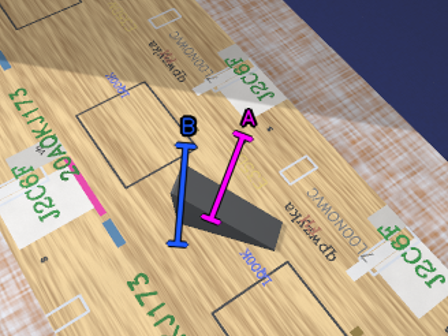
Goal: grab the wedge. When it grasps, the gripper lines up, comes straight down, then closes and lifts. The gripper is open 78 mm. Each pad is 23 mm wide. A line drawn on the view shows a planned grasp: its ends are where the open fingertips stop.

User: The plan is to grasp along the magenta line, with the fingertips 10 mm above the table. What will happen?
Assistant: A finger hits the wedge on the way in.
